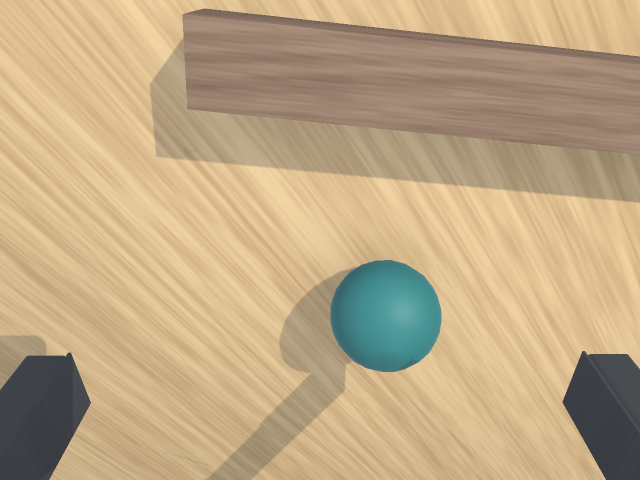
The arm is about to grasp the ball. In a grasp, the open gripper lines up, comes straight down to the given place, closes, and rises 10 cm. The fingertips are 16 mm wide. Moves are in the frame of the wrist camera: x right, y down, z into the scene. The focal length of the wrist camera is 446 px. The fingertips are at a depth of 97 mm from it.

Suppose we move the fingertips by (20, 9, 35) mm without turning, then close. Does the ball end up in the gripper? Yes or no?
No

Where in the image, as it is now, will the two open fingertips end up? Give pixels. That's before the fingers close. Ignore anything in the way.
(212, 373) and (573, 372)

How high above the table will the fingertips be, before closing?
43 mm

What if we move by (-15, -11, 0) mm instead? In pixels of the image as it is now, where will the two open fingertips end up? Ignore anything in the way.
(13, 326) and (502, 325)

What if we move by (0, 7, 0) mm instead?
(81, 410) and (571, 409)
